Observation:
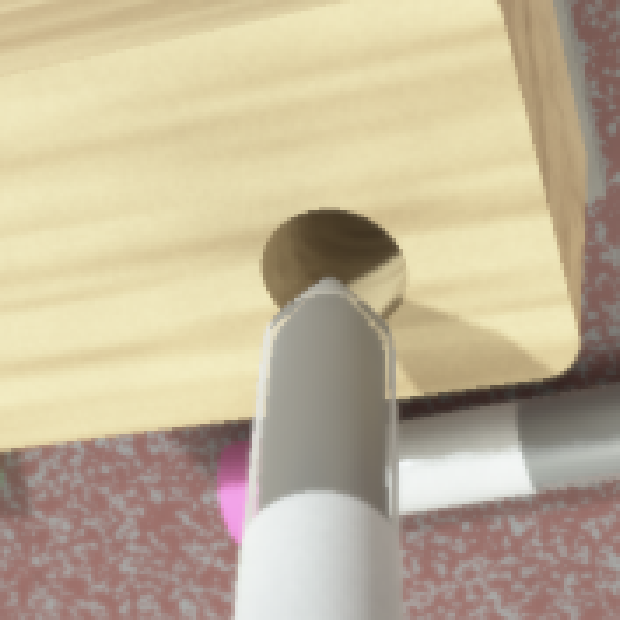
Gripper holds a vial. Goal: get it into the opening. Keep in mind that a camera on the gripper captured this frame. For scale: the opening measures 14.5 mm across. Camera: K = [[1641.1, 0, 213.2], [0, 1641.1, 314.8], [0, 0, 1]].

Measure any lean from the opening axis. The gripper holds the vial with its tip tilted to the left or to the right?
The tip is tilted to the left.
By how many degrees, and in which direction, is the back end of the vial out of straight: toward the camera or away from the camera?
4°, toward the camera
